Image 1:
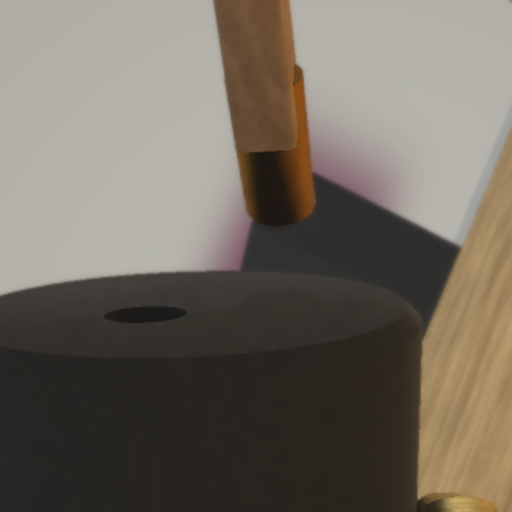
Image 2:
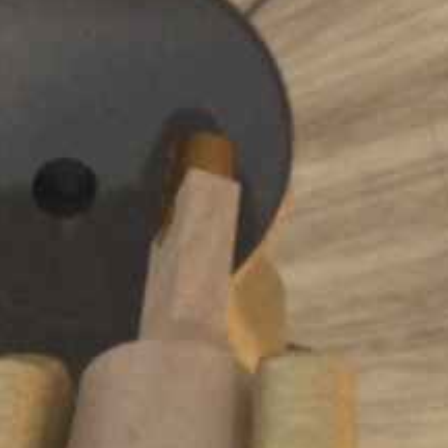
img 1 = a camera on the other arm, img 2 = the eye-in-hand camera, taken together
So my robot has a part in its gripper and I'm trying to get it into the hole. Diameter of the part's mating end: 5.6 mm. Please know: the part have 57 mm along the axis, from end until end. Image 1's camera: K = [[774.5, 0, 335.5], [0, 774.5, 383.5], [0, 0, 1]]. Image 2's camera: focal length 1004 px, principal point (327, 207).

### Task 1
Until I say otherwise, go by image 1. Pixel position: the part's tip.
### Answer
(280, 207)
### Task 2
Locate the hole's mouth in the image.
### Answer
(145, 314)
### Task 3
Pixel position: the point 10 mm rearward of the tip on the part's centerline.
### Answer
(265, 87)
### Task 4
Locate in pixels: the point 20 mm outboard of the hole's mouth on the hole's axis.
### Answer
(124, 14)
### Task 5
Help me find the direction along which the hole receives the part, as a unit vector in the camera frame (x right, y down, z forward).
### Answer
[0.00, 0.96, 0.29]
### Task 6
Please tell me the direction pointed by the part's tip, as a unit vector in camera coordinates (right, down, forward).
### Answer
[0.06, 0.69, 0.72]
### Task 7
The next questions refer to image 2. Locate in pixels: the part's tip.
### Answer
(202, 155)
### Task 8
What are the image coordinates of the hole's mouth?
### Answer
(65, 188)
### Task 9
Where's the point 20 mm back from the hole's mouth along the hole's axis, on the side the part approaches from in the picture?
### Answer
(73, 264)
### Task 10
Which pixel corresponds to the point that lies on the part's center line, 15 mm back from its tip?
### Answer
(186, 282)
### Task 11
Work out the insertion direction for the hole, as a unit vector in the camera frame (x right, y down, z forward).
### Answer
[-0.27, -0.30, 0.92]
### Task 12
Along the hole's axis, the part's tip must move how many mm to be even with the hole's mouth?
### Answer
7.1 mm
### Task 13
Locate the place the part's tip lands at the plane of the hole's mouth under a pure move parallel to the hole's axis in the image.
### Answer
(190, 136)
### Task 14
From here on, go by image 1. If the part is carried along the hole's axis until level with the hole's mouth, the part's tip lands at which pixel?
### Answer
(282, 294)
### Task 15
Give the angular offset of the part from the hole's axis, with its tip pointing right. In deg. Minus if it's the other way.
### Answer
8
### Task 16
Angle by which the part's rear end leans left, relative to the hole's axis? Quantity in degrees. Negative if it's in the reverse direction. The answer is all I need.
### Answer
8
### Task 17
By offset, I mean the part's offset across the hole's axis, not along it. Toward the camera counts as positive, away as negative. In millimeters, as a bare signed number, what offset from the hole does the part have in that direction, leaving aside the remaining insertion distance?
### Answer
-6.7
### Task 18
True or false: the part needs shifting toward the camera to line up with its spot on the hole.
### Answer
True
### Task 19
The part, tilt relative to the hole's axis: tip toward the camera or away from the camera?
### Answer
away
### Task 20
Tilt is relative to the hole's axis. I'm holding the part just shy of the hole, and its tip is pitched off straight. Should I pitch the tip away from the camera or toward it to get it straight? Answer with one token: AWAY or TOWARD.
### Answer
TOWARD
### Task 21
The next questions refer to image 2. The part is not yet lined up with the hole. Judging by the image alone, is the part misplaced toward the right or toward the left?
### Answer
Toward the right
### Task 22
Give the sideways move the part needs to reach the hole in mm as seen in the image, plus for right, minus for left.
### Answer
-12.5 mm
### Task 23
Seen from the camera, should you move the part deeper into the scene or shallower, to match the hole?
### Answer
Deeper
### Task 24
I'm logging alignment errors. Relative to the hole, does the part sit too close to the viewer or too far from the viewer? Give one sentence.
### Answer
It sits too close to the viewer.
